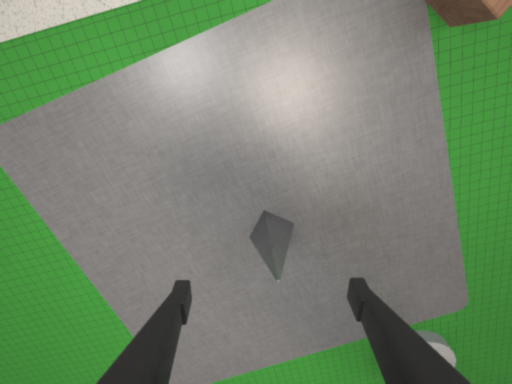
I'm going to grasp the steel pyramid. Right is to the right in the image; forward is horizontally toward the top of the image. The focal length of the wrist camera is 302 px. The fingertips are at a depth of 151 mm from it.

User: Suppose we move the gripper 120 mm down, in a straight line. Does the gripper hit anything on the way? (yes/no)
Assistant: no

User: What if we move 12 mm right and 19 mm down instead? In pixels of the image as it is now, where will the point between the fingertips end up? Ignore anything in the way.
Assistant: [289, 265]

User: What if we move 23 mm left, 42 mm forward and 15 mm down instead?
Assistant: [222, 199]
